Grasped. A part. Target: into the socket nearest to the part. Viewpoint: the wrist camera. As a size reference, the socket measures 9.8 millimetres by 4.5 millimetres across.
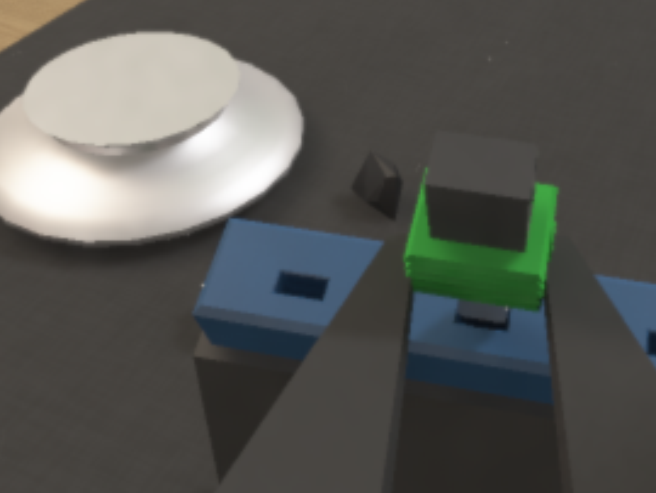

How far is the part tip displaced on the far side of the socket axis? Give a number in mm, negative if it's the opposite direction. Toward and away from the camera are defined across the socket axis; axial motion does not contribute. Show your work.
Tip at x=483, y=312, socket at x=483, y=315
Gap along the axis ≈ 0.8 mm
Pushed straight in, it lands at x=483, y=313
Its miss has a component of 1.5 px away from the camera
Scale that way ≈ 4.97 px/mm
Offset = 1.5 / 4.97 = 0.3 mm
So: 0.3
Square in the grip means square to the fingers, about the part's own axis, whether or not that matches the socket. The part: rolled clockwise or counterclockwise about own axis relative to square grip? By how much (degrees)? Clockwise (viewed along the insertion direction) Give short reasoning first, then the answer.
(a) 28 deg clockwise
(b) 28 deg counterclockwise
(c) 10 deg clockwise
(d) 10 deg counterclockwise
Across its tip, its midline runs from x=465, y=309 to x=502, y=315
Square in the fingers, that would run from x=464, y=312 to x=502, y=312
So it's rolled about 10° clockwise
So: c
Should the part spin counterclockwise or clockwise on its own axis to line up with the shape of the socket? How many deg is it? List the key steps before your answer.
Across its tip, its midline runs from x=465, y=309 to x=502, y=315
Matched to the socket, that would run from x=465, y=309 to x=502, y=315
So it's rolled about 0°
So: 0 deg
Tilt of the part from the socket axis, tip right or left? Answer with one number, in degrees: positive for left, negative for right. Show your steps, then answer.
Tip at x=483, y=312
50 mm back along its center line: x=481, y=173
If it were straight, that would be at x=482, y=169
The difference has a component of 0.5 px left
At about 7.01 px/mm, that's 0.5 / 7.01 = 0.1 mm
Its rear end leans asin(0.1 / 50) = 0° that way
So: 0
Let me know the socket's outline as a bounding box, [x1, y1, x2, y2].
[455, 300, 510, 330]
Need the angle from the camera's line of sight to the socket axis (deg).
23 deg
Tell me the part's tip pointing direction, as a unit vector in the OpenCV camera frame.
[0.02, 0.57, 0.82]
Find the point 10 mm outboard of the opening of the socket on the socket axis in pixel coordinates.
x=483, y=292
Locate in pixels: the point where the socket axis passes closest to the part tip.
x=483, y=313
